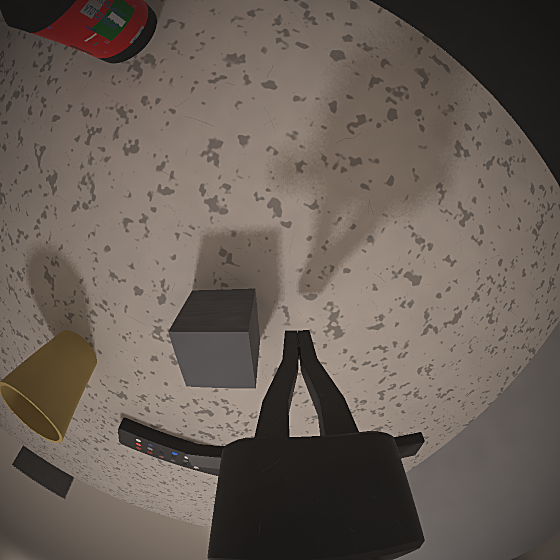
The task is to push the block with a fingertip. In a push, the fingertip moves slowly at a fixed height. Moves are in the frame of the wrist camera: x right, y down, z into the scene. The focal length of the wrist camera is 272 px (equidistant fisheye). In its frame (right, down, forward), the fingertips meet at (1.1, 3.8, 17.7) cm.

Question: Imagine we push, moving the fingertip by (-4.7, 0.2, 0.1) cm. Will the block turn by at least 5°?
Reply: No.

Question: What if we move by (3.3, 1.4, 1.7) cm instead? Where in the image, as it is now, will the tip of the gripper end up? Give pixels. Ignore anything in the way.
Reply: (339, 349)

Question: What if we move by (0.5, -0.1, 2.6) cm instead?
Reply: (302, 328)

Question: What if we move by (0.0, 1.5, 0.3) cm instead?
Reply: (296, 356)
